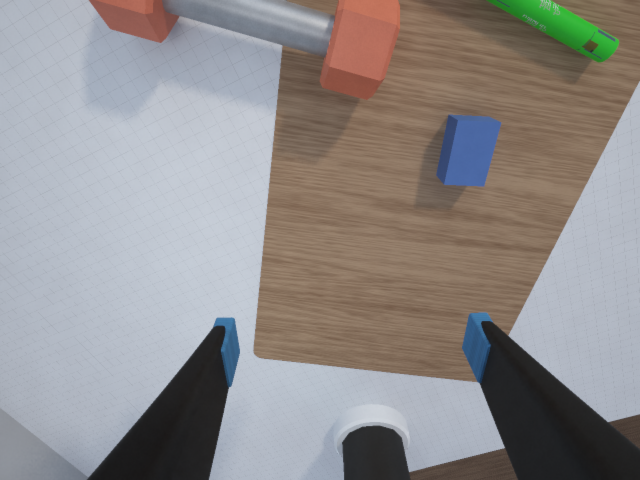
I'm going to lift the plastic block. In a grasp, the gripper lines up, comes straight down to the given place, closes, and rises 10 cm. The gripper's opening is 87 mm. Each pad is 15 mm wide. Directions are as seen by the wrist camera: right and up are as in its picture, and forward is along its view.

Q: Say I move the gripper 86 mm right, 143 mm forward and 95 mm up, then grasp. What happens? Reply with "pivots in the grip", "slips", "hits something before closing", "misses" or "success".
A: success
